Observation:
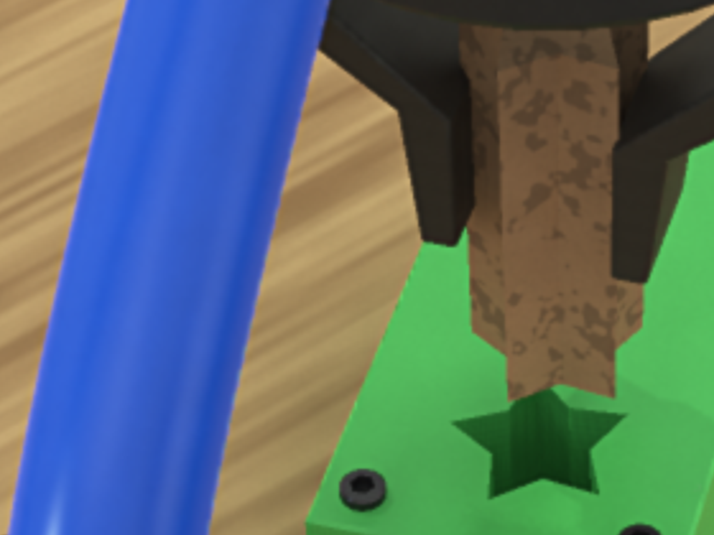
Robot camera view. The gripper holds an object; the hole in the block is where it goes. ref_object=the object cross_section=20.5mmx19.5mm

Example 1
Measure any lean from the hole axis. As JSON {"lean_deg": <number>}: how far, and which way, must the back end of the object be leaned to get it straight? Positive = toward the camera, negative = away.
{"lean_deg": 2}
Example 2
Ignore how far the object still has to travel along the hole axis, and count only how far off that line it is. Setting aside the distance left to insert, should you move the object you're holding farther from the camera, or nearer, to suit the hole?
Nearer
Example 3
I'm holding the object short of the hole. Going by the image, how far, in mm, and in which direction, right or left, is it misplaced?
3 mm, right
